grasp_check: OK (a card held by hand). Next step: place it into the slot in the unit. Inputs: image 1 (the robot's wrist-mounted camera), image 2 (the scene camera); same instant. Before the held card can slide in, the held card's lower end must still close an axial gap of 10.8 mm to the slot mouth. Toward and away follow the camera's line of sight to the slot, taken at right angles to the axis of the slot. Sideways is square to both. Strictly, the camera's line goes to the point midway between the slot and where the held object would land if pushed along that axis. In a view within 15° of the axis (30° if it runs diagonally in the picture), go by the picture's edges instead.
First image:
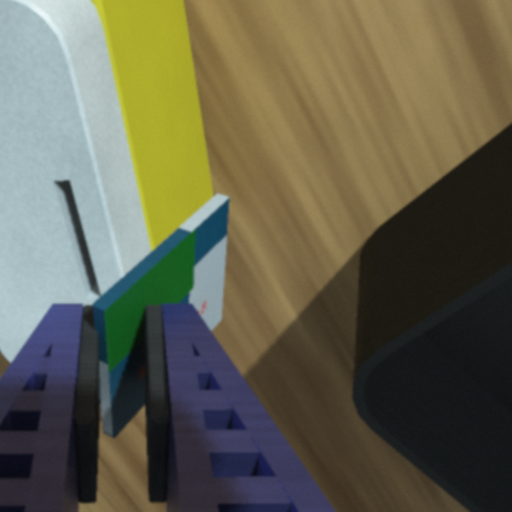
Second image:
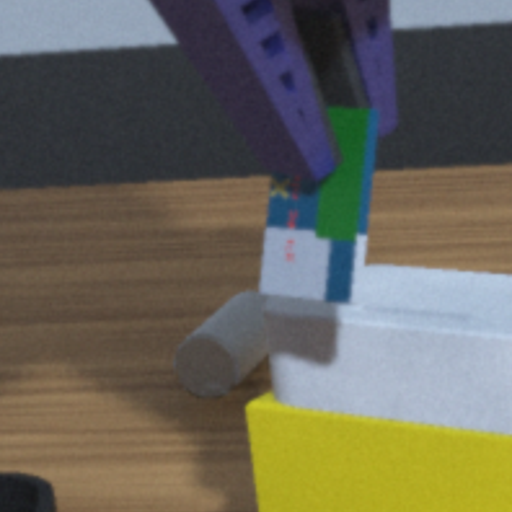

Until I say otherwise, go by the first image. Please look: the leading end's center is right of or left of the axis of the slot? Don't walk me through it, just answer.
right
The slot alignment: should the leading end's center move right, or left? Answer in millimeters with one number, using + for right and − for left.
-23.1
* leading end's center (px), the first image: (220, 259)
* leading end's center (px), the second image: (308, 299)
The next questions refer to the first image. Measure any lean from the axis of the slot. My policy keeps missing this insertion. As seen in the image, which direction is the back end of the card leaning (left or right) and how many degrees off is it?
Left, 16 degrees
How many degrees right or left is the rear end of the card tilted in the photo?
16° left.
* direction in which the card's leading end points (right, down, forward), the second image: [-0.10, 0.99, -0.06]
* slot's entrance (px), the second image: (411, 312)
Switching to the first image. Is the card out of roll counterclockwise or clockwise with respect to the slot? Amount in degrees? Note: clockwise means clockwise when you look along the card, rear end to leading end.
clockwise, 12°
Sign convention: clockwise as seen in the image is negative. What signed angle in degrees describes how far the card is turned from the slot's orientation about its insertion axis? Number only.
-12
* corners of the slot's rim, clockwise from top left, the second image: (350, 309), (361, 304), (474, 315), (464, 320)
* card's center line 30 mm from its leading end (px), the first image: (112, 368)
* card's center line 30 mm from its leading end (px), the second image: (326, 120)
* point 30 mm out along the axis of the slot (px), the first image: (15, 337)
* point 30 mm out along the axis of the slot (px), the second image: (393, 147)
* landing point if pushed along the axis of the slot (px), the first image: (231, 227)
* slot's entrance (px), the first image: (78, 242)
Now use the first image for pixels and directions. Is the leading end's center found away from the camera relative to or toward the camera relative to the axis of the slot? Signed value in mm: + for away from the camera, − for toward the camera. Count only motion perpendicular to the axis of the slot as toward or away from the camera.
-17.5
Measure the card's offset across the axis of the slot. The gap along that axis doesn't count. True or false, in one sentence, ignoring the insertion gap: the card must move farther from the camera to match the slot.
True, it must move farther from the camera.
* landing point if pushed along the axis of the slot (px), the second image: (316, 361)
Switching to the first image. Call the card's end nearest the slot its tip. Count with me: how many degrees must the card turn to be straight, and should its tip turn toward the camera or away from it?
11 degrees, away from the camera.
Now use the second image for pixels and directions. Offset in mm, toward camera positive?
23.3 mm
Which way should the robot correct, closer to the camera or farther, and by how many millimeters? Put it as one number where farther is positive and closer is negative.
+23.3 mm
